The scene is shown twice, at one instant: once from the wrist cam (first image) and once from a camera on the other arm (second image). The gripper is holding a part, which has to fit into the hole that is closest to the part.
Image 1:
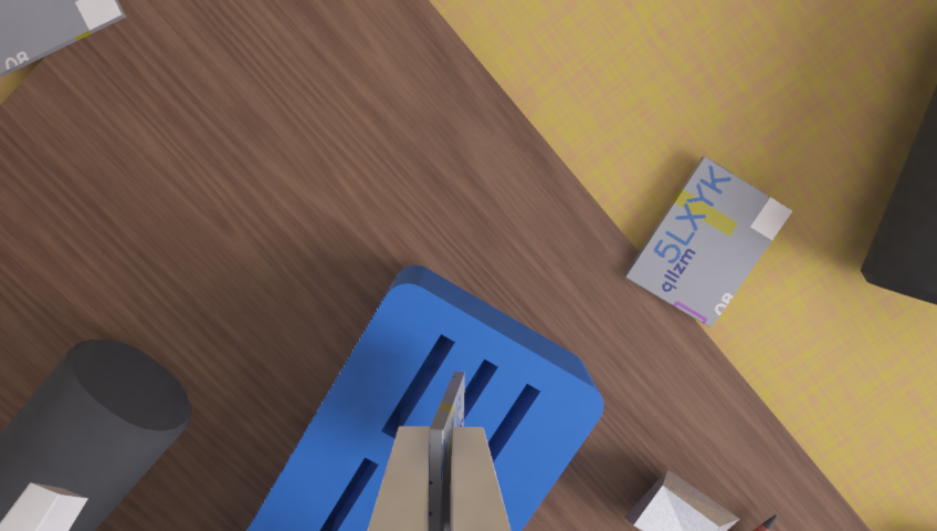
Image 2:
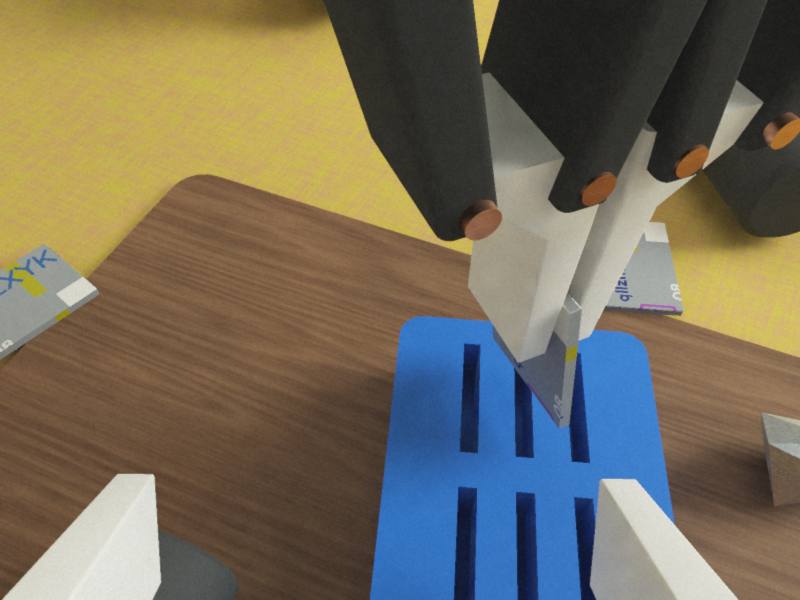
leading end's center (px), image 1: (458, 429)
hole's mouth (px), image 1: (460, 411)
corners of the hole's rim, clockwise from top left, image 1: (484, 358), (498, 366), (437, 462), (423, 454)
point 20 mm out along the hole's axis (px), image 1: (459, 458)
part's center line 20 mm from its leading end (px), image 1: (445, 472)
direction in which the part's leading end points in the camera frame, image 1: [0.11, -0.11, 0.99]
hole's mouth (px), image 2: (523, 399)
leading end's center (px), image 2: (528, 379)
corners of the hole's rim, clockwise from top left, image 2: (513, 347), (530, 348), (533, 458), (515, 456)
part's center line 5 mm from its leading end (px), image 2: (529, 363)
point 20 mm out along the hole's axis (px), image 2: (540, 340)
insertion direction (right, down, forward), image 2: [-0.02, 0.64, 0.77]
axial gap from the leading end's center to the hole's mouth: 8.0 mm
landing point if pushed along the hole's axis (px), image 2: (522, 401)
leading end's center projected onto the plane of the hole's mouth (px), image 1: (458, 412)
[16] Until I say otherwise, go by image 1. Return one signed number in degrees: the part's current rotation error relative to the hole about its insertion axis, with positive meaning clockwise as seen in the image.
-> -30
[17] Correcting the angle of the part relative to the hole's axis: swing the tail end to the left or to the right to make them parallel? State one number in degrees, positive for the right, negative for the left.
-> 6
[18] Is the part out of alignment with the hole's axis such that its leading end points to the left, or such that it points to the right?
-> right
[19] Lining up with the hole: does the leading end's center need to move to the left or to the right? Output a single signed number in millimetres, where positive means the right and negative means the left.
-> 0.4
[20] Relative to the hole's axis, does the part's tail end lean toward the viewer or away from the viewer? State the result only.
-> toward
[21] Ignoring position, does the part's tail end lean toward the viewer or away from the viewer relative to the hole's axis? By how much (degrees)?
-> 5° toward
